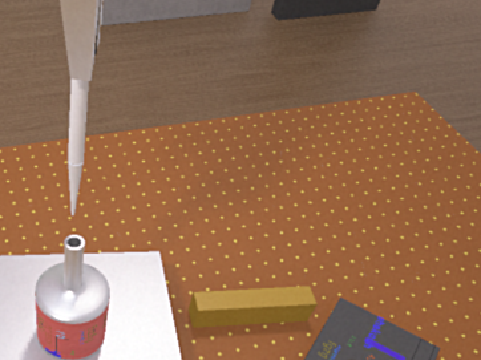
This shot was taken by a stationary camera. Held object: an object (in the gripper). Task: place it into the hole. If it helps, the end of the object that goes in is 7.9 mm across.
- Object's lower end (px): [72, 214]
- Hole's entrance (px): [74, 242]
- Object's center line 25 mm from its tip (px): [74, 180]
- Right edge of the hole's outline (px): [81, 242]
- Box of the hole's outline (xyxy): [67, 237, 81, 247]
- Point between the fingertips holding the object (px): [85, 62]
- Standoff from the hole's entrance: 7.6 mm
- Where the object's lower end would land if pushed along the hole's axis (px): [72, 223]
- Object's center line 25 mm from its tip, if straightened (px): [74, 181]
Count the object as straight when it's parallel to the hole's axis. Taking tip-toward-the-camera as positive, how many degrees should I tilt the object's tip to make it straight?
-2 degrees
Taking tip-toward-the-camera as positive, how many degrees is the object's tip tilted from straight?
2 degrees
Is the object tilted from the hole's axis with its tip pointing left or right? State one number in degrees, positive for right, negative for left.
-1
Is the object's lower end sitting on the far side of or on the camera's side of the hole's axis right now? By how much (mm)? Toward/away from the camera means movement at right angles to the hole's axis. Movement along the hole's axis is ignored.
14.8 mm to the far side
